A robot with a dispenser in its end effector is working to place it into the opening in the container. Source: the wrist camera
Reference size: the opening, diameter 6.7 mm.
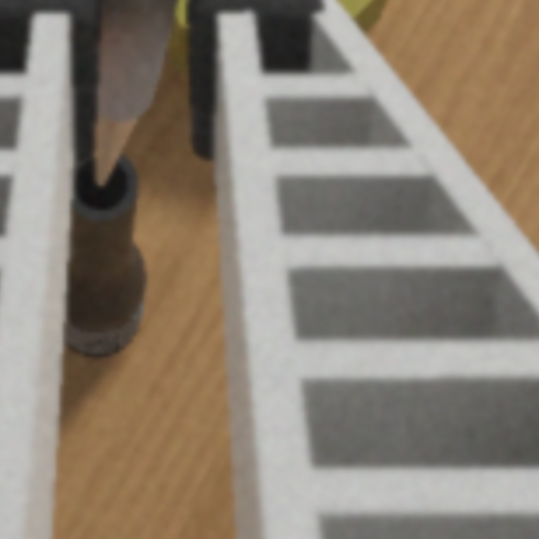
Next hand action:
Tilt the dispenser's tail end 3 degrees left, pivoting on its tip. Move the dispenser 2.6 mm away from the camera. Then guide it straight in.
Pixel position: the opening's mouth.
(101, 183)
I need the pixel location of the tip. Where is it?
(101, 180)
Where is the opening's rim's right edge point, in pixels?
(128, 184)
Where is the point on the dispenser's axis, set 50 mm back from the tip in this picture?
(135, 14)
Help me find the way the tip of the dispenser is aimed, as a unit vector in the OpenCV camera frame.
[-0.10, 0.46, 0.88]
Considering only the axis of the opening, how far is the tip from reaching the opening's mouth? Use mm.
9.6 mm
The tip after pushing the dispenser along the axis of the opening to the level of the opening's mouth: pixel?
(100, 204)
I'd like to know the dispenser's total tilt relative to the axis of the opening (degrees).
3 degrees
